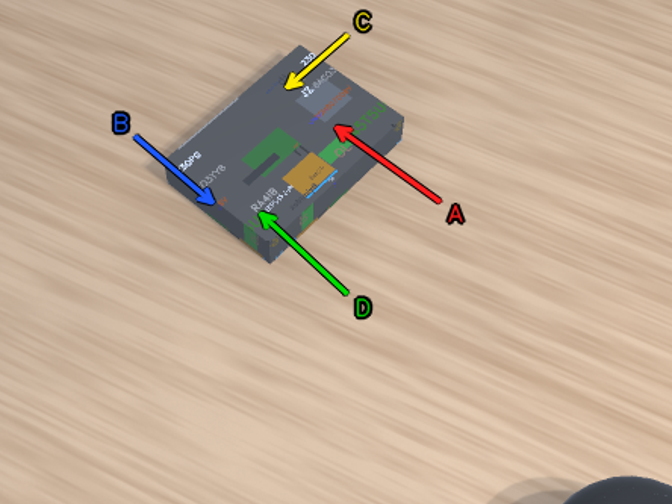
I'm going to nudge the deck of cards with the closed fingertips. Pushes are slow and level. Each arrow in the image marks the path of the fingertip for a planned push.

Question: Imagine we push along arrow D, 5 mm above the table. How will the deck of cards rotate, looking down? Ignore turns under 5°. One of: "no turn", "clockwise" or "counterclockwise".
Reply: clockwise
